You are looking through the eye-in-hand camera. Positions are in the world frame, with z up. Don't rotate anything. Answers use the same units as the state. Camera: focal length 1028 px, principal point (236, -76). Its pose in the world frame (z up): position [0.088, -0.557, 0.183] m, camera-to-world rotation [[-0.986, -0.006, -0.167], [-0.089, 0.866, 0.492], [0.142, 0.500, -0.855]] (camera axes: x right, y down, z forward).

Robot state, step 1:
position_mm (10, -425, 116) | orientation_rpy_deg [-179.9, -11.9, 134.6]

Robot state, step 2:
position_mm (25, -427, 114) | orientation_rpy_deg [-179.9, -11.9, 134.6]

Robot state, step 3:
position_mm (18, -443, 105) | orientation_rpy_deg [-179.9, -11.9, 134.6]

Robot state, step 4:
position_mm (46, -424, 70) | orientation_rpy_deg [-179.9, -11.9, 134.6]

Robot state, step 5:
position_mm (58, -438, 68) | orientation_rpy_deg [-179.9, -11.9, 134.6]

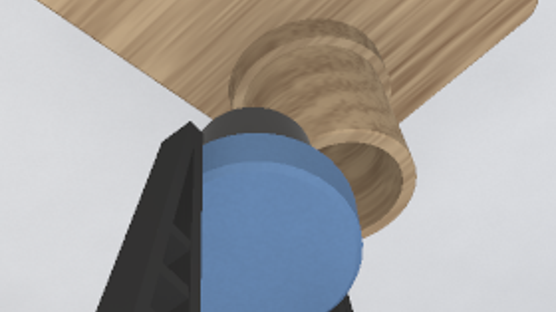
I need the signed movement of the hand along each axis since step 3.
(40, 5, -37)

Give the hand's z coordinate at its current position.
68

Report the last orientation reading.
[-179.9, -11.9, 134.6]

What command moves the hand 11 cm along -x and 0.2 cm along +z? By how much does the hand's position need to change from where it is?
(-110, 0, 2)
